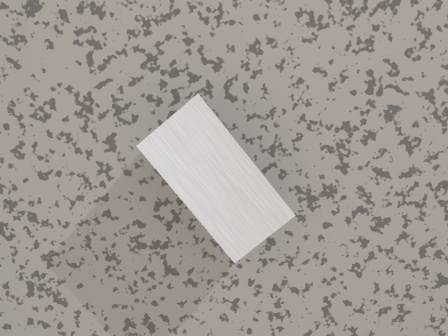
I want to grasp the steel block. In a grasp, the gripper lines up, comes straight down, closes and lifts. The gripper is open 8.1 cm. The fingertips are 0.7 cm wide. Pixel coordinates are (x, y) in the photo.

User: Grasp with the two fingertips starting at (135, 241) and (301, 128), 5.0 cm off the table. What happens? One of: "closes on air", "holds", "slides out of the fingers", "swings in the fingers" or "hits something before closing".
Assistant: closes on air
